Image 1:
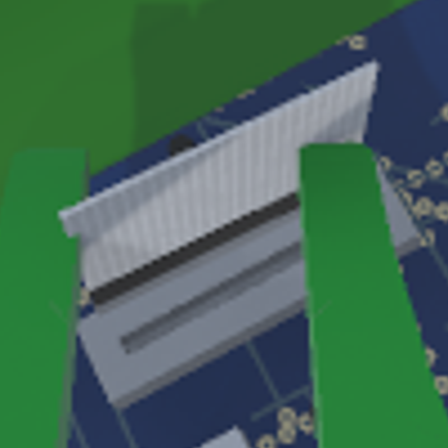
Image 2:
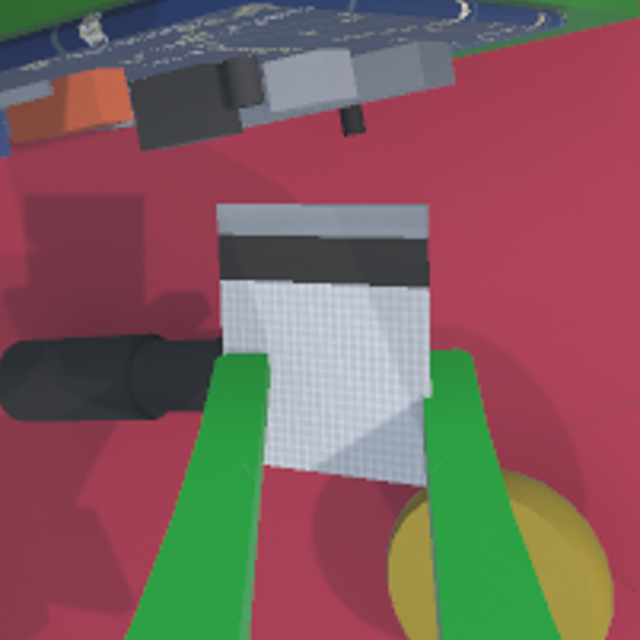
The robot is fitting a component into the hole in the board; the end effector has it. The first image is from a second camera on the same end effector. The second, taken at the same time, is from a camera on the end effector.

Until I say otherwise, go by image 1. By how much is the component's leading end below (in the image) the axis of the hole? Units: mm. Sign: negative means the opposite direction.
-0.4

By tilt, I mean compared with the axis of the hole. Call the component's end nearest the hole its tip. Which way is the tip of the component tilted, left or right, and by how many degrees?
Left, 9 degrees

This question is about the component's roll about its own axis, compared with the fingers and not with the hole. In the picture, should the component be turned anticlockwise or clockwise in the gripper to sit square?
clockwise

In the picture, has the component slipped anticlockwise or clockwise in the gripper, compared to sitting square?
anticlockwise

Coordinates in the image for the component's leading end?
x=225, y=249

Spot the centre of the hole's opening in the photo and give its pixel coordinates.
x=244, y=279

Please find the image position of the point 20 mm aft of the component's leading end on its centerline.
x=223, y=191

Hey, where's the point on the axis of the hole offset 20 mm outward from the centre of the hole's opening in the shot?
x=213, y=231

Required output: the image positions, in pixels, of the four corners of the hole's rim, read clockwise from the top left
x=118, y=337, x=361, y=205, x=370, y=220, x=126, y=353

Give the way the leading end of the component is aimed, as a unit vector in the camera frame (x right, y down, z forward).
[0.04, 0.42, 0.91]

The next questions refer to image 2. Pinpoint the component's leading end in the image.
x=317, y=204

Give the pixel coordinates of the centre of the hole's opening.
x=298, y=114

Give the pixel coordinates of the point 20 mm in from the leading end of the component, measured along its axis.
x=321, y=360

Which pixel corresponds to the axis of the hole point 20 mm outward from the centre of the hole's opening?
x=327, y=271

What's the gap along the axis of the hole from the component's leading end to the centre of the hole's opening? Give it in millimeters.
11.4 mm

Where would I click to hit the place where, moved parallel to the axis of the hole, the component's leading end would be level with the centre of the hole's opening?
x=300, y=114

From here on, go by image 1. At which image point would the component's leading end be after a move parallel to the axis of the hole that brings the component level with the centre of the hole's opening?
x=242, y=275
